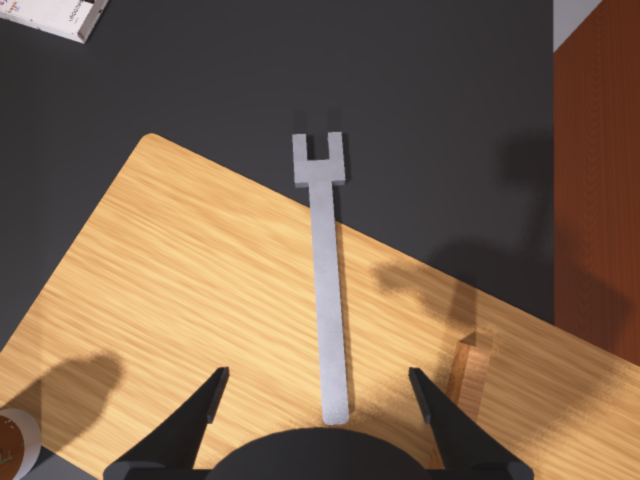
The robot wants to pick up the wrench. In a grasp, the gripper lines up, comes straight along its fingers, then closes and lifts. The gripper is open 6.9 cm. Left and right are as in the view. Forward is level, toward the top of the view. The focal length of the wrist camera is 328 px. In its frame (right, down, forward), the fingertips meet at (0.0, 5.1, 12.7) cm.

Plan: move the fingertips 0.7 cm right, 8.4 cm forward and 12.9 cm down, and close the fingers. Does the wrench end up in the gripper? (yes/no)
no

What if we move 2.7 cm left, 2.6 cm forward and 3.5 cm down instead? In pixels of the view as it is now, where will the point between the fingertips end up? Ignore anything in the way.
(266, 302)

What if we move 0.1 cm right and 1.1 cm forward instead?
(322, 340)
